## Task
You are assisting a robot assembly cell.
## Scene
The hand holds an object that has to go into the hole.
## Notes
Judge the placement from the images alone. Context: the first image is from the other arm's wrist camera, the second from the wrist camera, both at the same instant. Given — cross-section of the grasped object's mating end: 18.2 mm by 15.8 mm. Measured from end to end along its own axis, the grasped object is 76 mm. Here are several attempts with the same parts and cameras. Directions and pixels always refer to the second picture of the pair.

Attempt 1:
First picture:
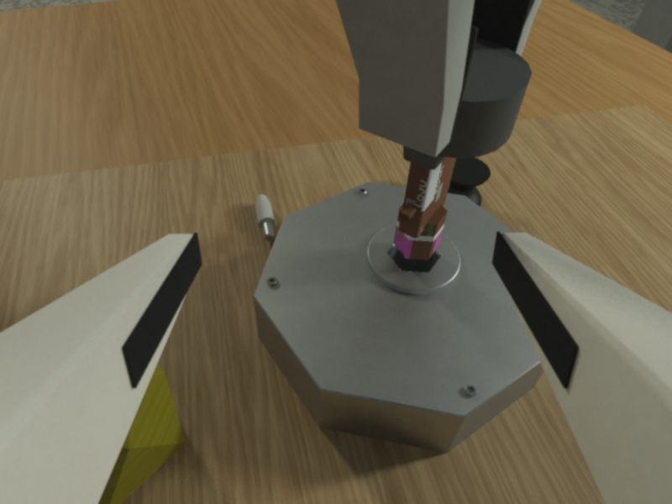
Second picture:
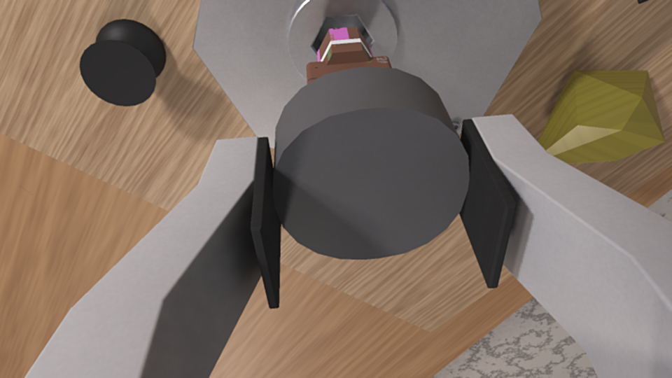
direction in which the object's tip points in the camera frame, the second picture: [-0.07, -0.64, 0.77]

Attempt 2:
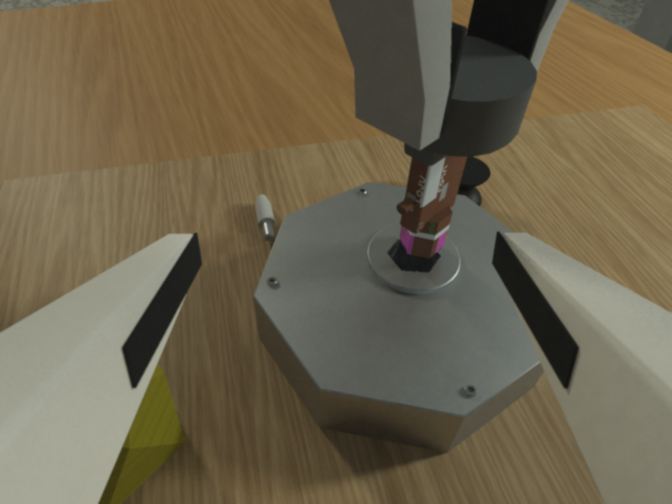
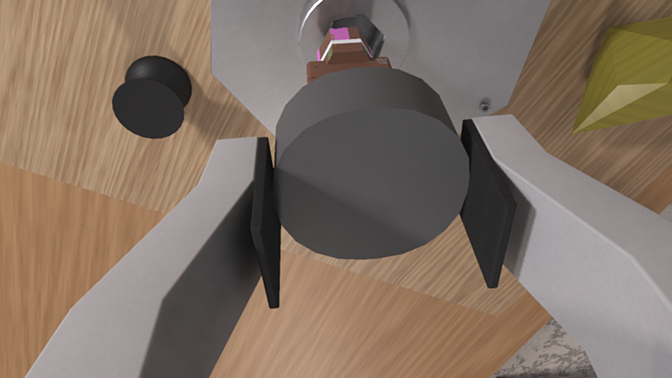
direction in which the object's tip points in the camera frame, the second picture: [-0.07, -0.64, 0.77]
